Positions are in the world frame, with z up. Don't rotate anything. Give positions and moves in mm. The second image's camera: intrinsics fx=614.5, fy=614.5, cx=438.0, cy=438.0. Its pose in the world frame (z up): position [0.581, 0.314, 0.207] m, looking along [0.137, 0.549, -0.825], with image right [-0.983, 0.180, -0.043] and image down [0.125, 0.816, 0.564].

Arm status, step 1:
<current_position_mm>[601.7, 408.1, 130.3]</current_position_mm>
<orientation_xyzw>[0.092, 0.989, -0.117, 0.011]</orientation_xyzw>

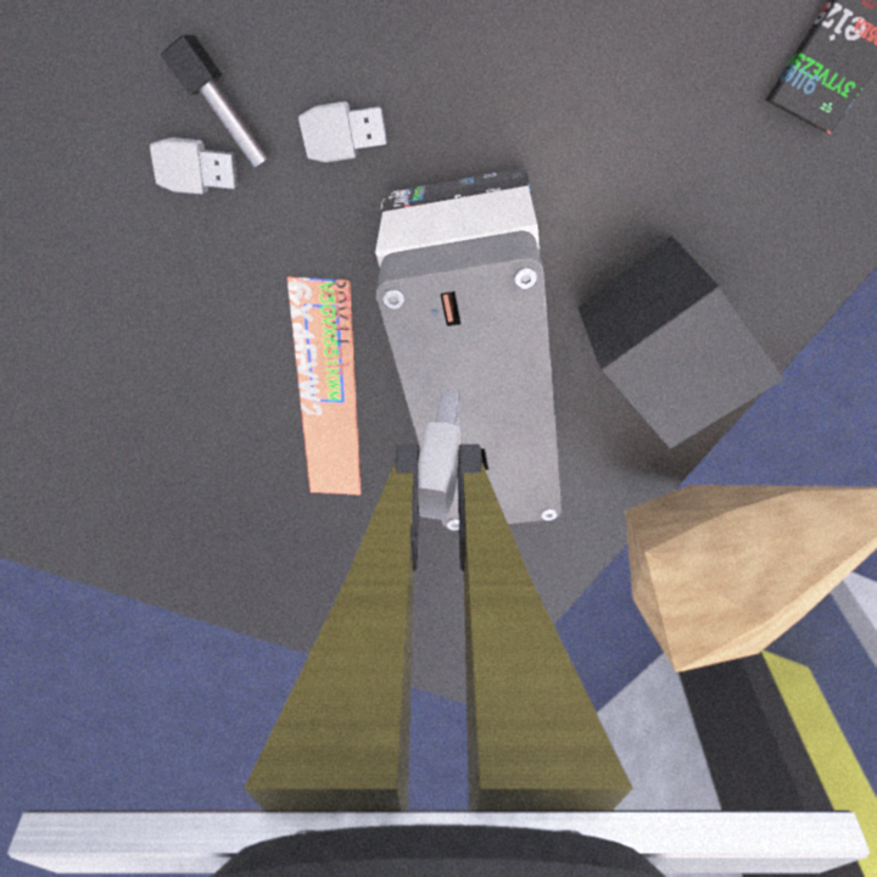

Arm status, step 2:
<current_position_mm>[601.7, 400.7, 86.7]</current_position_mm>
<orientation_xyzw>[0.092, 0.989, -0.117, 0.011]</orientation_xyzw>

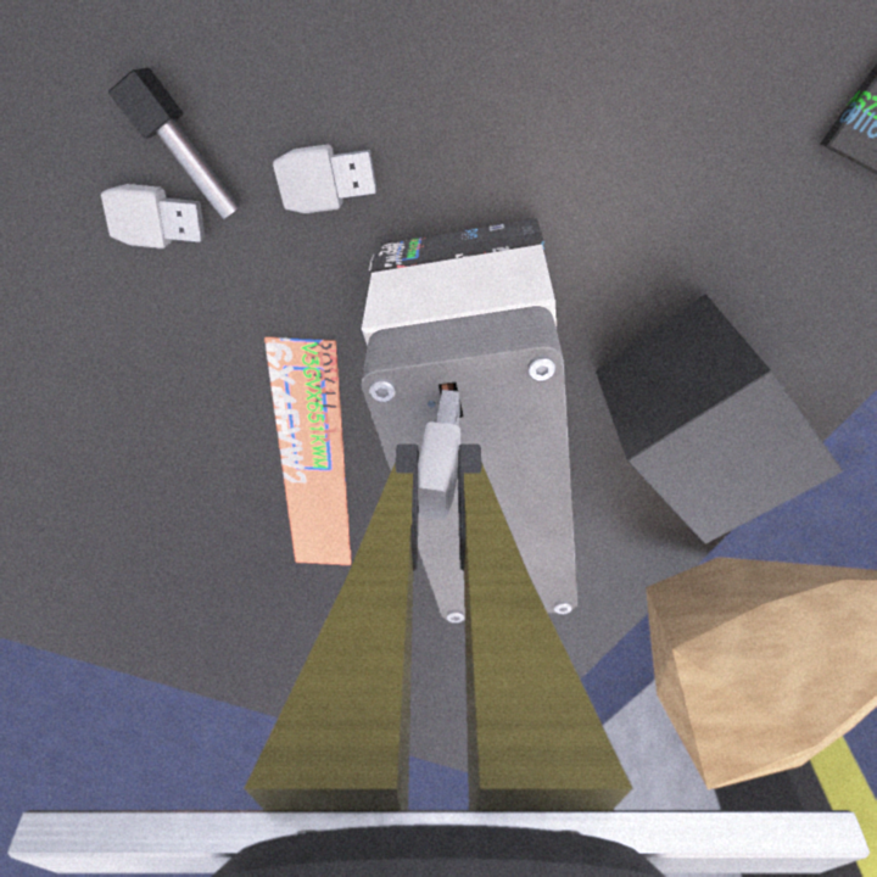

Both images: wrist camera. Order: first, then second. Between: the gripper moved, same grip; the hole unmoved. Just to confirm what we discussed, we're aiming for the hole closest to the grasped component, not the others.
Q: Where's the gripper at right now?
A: [601.7, 400.7, 86.7]
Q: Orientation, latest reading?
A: [0.092, 0.989, -0.117, 0.011]
